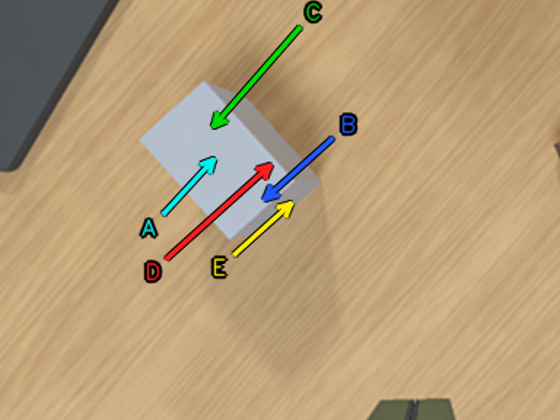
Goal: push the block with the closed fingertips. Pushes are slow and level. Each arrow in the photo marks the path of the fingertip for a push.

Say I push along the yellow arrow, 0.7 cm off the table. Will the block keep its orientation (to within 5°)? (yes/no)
no
